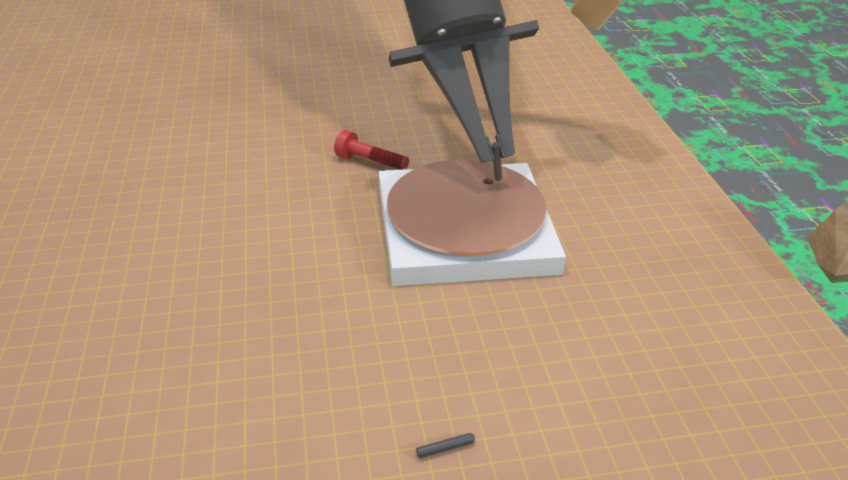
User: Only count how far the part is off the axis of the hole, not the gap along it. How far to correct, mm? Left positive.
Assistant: 6 mm

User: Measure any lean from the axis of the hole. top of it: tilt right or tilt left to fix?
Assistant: right

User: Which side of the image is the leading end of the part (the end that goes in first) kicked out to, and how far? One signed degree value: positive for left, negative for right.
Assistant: -7.7°

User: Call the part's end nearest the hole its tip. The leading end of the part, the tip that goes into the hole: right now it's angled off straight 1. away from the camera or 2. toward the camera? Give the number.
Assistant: 1
